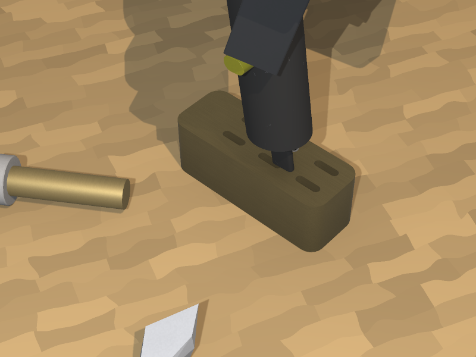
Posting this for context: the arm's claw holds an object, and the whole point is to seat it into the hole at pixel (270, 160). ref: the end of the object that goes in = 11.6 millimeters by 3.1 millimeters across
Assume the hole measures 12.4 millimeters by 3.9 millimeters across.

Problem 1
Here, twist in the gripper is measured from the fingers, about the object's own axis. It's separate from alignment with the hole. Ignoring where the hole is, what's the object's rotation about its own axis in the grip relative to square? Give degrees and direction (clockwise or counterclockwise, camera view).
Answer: 29° clockwise
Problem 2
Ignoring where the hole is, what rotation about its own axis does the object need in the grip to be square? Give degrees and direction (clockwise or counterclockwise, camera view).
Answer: 29° counterclockwise
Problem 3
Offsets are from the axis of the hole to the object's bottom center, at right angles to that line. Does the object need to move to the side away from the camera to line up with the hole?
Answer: Yes
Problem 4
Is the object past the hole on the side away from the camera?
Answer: No
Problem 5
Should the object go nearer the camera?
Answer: No
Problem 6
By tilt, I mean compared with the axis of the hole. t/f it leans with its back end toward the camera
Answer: false
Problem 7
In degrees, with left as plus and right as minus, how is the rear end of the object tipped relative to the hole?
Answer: +7°
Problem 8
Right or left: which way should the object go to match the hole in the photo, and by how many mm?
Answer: Left, 5.9 mm
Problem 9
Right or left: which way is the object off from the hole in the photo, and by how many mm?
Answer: Right, 5.9 mm
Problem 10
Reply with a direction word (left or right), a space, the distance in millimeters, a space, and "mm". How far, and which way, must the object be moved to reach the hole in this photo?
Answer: left 5.9 mm
